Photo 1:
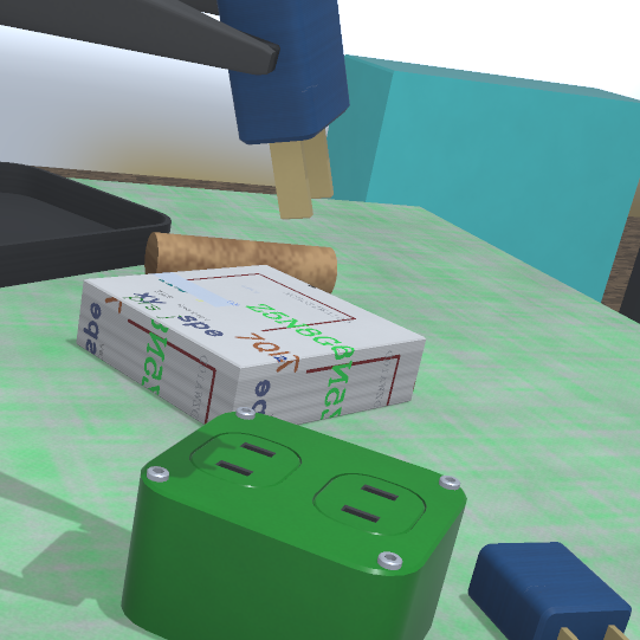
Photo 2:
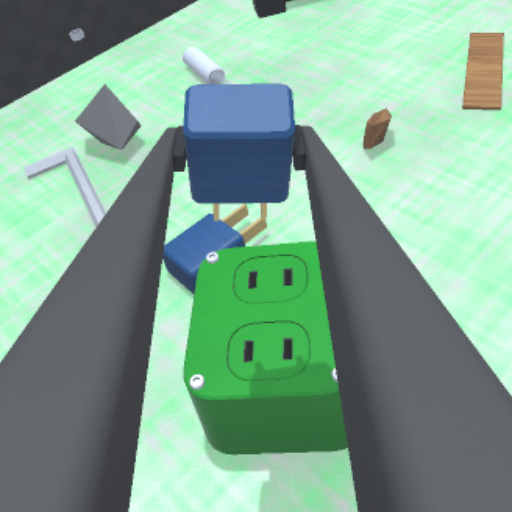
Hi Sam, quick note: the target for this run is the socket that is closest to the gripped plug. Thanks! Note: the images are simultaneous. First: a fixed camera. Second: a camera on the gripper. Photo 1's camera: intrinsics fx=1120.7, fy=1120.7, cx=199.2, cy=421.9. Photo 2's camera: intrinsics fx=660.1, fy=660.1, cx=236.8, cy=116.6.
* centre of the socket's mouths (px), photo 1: [246, 458]
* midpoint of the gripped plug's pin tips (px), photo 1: [307, 207]
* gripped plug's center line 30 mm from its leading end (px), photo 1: [286, 53]
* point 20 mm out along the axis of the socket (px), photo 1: [262, 375]
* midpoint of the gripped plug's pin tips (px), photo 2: [240, 211]
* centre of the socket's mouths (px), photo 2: [268, 349]
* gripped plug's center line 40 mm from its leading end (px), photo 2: [239, 121]
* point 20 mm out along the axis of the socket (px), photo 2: [257, 309]
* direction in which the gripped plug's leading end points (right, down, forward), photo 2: [0.01, 0.62, 0.78]
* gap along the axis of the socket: 57.7 mm
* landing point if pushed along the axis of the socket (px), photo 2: [272, 340]
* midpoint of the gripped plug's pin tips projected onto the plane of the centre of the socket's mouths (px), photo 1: [257, 465]
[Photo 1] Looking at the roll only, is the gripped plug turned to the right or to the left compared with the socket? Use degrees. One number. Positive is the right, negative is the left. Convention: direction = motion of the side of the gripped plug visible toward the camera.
2
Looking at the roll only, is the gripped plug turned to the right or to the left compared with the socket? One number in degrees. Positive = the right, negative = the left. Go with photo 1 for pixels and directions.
2
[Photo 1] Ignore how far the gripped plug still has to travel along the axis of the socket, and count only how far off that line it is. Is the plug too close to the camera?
Yes.
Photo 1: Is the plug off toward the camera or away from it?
toward
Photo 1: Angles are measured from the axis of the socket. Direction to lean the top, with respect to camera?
Away from the camera.
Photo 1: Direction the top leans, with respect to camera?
Toward the camera.
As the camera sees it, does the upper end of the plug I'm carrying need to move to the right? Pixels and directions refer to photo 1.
Yes
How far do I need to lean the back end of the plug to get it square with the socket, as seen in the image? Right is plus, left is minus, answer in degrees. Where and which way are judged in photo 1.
19°
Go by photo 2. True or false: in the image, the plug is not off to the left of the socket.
True
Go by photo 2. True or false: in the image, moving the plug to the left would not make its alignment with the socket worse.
True
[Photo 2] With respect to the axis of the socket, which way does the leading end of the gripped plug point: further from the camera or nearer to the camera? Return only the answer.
further
